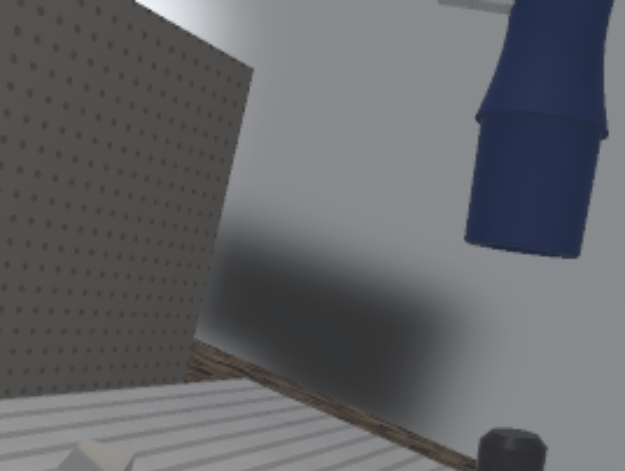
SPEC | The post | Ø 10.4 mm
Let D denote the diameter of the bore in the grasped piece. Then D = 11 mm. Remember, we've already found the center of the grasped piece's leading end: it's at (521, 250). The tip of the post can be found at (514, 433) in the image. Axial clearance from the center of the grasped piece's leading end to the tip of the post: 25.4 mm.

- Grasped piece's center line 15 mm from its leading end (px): (540, 131)
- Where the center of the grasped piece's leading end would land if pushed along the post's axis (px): (496, 430)
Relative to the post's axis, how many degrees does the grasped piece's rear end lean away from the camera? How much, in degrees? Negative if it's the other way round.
2
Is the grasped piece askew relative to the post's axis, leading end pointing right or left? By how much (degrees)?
1° left
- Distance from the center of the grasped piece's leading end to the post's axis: 2.8 mm
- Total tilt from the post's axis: 2°
